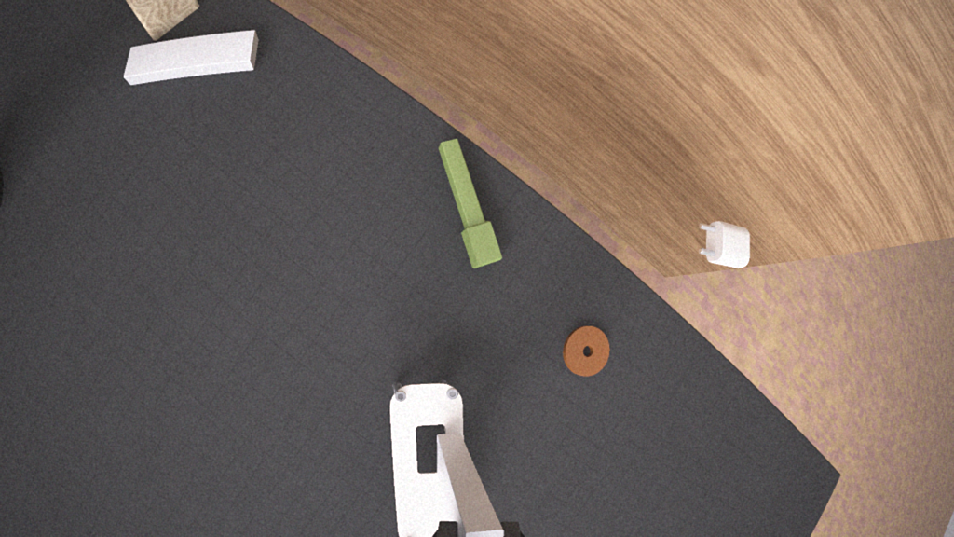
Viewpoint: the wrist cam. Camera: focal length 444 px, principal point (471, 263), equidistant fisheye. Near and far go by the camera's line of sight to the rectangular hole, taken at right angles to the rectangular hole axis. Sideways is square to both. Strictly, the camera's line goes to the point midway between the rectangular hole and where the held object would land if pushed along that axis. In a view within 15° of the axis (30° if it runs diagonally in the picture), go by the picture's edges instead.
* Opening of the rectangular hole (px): (431, 449)
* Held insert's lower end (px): (449, 454)
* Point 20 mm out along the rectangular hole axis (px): (436, 461)
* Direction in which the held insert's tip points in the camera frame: [-0.17, 0.02, 0.99]
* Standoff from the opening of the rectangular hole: 0.0015 m
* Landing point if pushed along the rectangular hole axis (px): (448, 454)
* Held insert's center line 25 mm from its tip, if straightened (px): (458, 470)
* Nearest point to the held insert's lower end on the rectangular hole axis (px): (431, 450)
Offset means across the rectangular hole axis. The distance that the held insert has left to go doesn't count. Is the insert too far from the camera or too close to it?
Too far from the camera, by 6.6 mm.
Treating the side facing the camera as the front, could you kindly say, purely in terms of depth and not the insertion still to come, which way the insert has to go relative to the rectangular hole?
Toward the front
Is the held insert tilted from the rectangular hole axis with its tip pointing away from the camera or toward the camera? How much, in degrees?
Toward, 3 degrees
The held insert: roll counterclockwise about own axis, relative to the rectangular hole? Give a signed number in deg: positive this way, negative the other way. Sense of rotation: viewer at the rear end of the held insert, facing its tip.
-1
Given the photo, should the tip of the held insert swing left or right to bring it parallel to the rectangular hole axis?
Left
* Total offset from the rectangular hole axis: 0.0098 m
